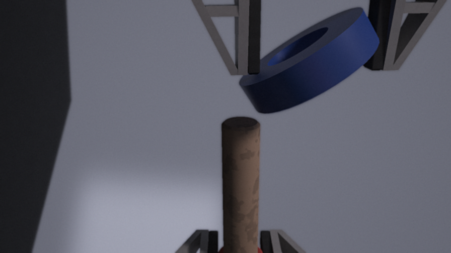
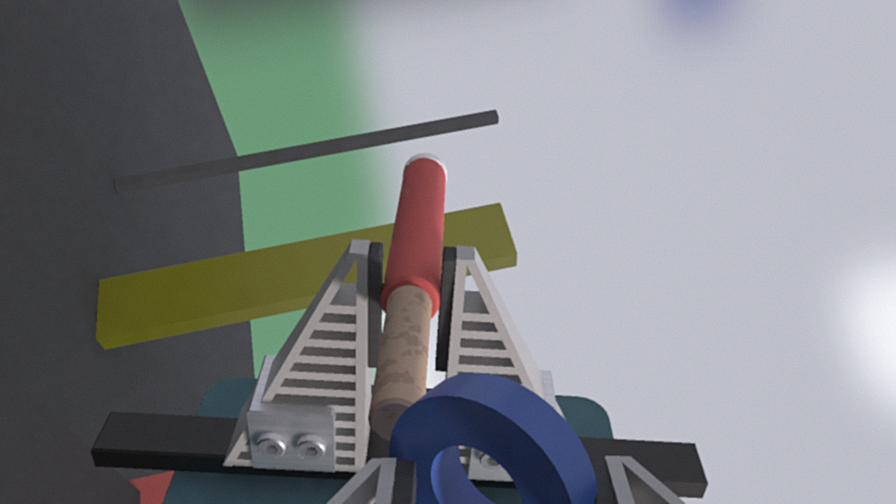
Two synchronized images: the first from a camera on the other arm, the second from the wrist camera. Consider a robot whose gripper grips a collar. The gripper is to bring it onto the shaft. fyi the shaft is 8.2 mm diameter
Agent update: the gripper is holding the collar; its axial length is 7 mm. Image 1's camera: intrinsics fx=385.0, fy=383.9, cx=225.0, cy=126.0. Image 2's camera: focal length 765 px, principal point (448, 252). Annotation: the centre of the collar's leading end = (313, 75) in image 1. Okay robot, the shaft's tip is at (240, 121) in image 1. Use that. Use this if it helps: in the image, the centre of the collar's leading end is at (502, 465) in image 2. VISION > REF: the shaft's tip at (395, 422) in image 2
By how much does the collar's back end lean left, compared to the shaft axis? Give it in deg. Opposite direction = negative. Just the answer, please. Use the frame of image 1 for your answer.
33

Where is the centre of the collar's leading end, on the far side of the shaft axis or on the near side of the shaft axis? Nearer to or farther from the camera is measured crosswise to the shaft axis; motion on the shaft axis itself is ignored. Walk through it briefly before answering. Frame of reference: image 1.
Image 1: leading end at (313, 75), shaft at (240, 121)
Image 2: leading end at (502, 465), shaft at (395, 422)
Let g be the gap along the axis, d the offset away from image 1's camera, and s the offset to the right in image 1
s ≈ 14.6 mm
In image 1 it looks 9.6 mm out along the axis: 0.94 g + 0.33 d - 0.03 s = 9.6
In image 2 it looks 4.0 mm out along the axis: 0.65 g - 0.76 d + 0.06 s = 4.0
Solving: g = 9.3 mm, d = 3.9 mm
So: Far side

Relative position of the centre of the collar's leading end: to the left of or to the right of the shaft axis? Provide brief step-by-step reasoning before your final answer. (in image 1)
Leading end at (313, 75), shaft at (240, 121)
Gap along the axis ≈ 9.3 mm
Pushed straight on, it lands at (310, 118)
Its miss has a component of 69.9 px right
Scale that way ≈ 4.8 px/mm
Offset = 69.9 / 4.8 = 14.6 mm
So: Right

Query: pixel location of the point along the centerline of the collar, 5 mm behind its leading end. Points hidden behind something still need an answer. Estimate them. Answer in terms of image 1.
(301, 54)

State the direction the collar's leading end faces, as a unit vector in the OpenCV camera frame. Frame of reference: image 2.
[0.55, -0.31, 0.77]

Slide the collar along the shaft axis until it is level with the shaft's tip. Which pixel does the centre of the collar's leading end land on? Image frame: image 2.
(499, 419)

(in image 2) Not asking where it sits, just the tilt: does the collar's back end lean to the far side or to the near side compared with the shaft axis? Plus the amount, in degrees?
Near side, 5 deg
